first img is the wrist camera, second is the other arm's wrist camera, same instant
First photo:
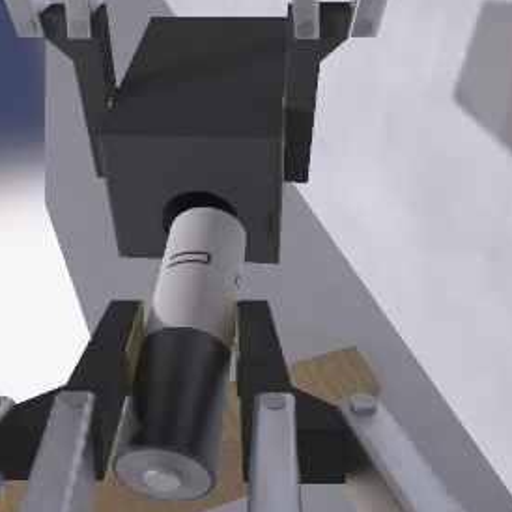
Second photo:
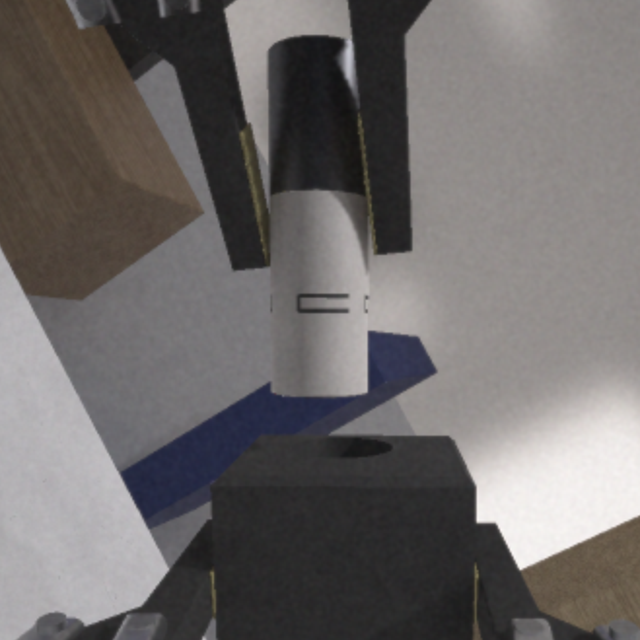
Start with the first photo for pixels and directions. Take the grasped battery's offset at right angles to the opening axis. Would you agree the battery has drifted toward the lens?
Yes
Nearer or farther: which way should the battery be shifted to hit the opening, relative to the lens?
Farther
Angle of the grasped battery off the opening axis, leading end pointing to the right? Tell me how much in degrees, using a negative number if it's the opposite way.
0
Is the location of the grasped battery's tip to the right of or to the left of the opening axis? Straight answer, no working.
right
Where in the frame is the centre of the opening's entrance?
(200, 223)
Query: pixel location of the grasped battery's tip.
(208, 235)
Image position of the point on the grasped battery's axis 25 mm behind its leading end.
(195, 303)
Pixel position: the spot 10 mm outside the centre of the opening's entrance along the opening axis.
(196, 245)
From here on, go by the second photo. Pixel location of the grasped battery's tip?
(319, 392)
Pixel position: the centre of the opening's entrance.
(341, 447)
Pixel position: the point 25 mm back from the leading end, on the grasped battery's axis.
(319, 277)
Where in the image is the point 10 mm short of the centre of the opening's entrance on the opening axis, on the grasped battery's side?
(341, 404)
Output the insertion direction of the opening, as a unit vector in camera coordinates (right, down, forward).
[0.00, 0.99, 0.17]
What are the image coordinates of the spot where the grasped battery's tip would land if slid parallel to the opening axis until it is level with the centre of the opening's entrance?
(320, 453)
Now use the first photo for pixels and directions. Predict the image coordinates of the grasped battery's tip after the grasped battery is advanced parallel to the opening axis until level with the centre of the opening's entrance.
(213, 204)
